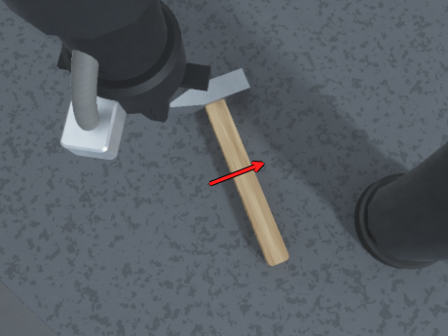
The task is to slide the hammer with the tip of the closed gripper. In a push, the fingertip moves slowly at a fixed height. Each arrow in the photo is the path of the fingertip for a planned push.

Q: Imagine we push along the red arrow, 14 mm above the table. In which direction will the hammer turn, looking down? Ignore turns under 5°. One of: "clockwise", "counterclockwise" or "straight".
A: counterclockwise
